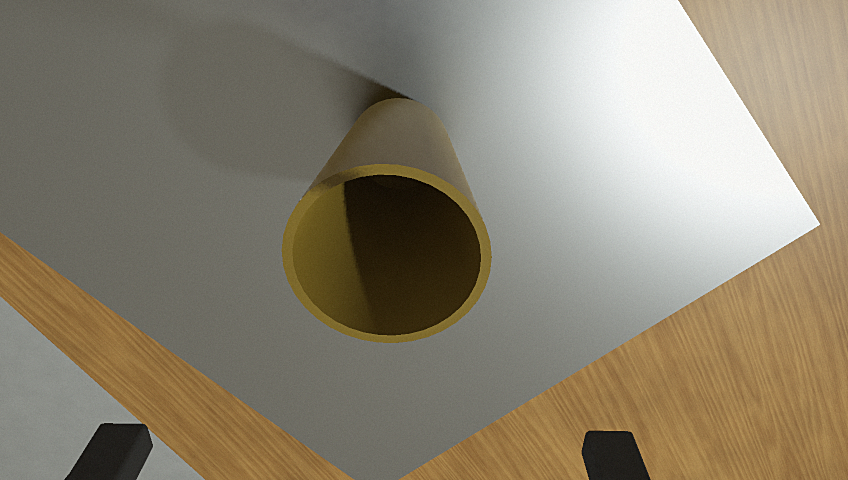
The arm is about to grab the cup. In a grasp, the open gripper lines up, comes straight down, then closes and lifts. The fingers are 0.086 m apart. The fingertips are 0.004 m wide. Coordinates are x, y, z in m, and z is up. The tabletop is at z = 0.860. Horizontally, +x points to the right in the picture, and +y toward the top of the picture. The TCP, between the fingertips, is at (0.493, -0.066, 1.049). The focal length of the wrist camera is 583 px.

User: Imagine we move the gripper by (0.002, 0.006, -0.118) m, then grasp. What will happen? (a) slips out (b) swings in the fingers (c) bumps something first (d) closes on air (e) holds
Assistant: e

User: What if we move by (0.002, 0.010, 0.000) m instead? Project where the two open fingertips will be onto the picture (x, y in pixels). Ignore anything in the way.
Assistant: (148, 397) and (599, 404)

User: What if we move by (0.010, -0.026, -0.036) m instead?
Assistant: (261, 399) and (574, 403)
